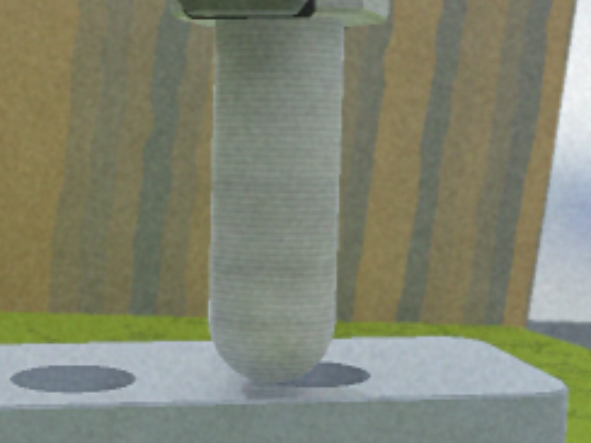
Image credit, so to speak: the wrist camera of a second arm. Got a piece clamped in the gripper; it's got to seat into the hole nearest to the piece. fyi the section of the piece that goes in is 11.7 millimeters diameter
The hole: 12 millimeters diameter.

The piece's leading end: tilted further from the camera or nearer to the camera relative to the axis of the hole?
Nearer

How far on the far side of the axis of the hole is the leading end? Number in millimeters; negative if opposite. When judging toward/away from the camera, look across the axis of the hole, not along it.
-4.8

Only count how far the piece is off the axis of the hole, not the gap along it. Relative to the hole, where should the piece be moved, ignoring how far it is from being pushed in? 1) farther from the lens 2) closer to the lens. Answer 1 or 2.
1

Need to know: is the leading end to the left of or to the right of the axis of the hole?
Left

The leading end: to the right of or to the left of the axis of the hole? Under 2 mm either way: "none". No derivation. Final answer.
Left

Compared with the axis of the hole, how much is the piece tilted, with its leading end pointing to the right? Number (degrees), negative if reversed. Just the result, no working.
0
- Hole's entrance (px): (307, 373)
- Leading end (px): (269, 381)
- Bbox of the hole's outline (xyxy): [245, 360, 370, 387]
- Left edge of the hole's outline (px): (245, 371)
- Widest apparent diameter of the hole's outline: 125 px
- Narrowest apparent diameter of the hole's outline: 27 px
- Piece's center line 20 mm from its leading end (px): (275, 167)
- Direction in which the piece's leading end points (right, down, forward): [-0.02, 1.00, 0.10]
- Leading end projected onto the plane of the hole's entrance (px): (269, 383)
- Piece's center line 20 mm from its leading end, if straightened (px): (274, 168)
